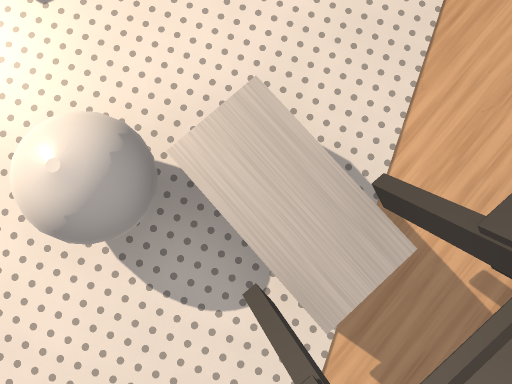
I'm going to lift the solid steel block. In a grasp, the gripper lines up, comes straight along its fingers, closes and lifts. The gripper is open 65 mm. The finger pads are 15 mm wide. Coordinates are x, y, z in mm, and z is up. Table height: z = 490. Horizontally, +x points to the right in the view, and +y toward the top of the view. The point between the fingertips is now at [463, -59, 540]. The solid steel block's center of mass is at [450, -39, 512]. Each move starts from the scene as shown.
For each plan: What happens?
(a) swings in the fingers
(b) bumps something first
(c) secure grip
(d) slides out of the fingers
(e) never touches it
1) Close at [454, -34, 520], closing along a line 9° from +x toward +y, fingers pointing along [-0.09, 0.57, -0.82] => b
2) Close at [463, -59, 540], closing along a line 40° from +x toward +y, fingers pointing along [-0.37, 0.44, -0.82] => e
